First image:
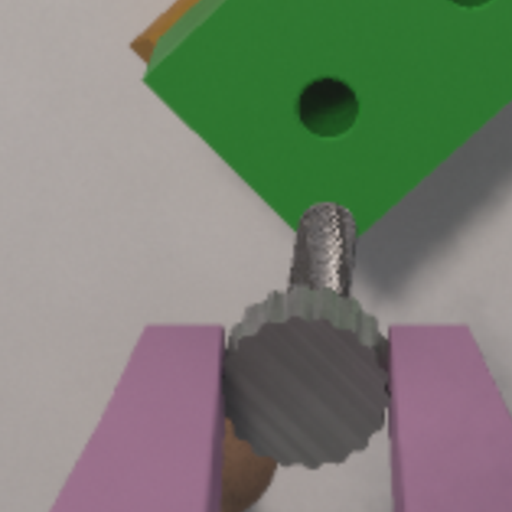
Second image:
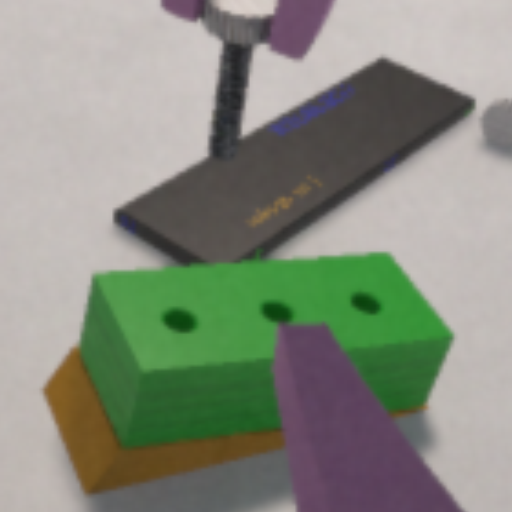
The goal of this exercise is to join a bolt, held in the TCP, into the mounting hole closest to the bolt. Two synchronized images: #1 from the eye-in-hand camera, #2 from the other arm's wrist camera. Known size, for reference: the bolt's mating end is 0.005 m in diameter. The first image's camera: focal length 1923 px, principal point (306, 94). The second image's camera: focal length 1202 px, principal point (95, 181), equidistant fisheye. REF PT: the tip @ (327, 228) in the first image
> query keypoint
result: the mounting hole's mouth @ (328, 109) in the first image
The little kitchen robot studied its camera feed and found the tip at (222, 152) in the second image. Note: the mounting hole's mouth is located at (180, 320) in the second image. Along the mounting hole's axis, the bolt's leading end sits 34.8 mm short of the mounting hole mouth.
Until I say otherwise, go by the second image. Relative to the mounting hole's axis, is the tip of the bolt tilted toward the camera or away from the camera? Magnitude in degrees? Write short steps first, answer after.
Tip at (222, 152)
20 mm back along its center line: (238, 43)
If it were straight, that would be at (249, 40)
The difference has a component of 4.4 px toward the camera
At about 2.66 px/mm, that's 4.4 / 2.66 = 1.7 mm
Its tail end leans asin(1.7 / 20) = 5° that way, so its tip points away from the camera
So: Away, 5°
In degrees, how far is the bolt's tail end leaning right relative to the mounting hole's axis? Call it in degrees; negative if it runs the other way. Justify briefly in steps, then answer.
Tip at (222, 152)
20 mm back along its center line: (238, 43)
If it were straight, that would be at (249, 40)
The difference has a component of 10.2 px left
At about 6.65 px/mm, that's 10.2 / 6.65 = 1.5 mm
Its tail end leans asin(1.5 / 20) = 4° that way, so its tip points right
So: -4
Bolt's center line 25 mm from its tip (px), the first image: (306, 374)
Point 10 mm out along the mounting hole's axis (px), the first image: (327, 136)
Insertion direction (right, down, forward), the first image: [0.01, -0.25, 0.97]
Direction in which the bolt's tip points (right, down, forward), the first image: [0.07, -0.35, 0.94]
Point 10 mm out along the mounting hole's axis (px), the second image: (191, 274)
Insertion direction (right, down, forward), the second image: [-0.16, 0.84, 0.53]
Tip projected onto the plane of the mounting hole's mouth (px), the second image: (179, 322)
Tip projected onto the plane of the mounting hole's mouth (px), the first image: (329, 116)
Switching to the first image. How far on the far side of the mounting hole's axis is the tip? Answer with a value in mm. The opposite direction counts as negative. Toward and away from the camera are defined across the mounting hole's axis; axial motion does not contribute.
0.8
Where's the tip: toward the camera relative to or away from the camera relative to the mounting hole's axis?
Away
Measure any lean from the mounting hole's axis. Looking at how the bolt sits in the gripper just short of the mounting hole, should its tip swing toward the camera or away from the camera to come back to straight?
Its tip should swing 6° away from the camera.
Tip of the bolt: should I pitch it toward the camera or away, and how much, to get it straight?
Away, 6°
